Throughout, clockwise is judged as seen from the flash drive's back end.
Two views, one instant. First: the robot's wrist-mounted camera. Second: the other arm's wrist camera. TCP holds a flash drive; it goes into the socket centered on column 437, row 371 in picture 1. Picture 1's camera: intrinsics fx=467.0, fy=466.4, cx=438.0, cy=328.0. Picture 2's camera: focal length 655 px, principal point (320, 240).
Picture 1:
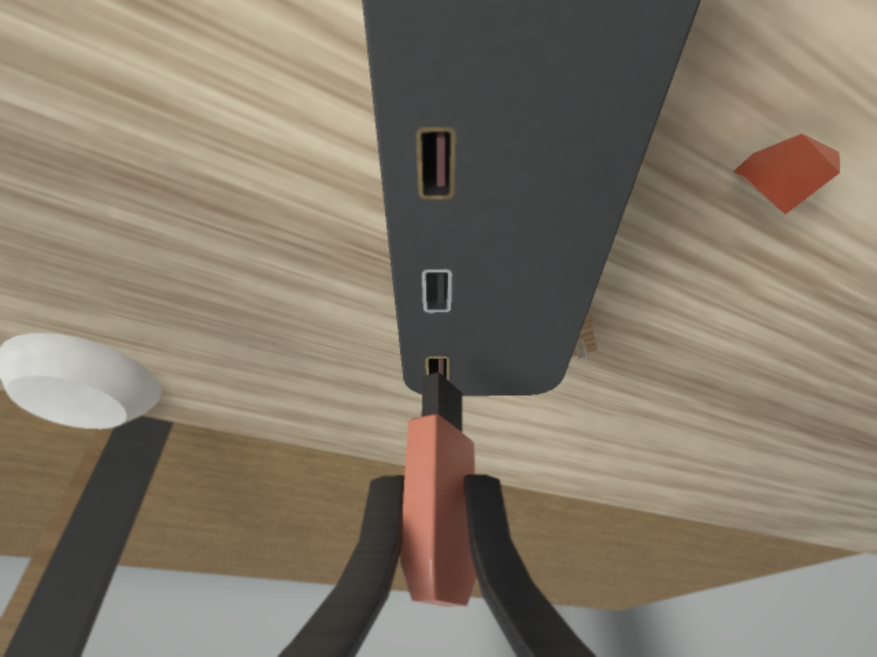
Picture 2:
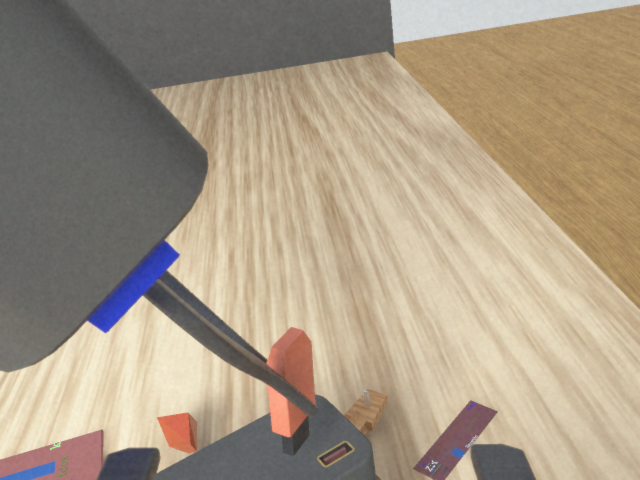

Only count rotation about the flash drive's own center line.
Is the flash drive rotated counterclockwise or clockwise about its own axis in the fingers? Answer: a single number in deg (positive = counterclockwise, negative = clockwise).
29
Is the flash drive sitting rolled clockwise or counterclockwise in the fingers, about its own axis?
counterclockwise
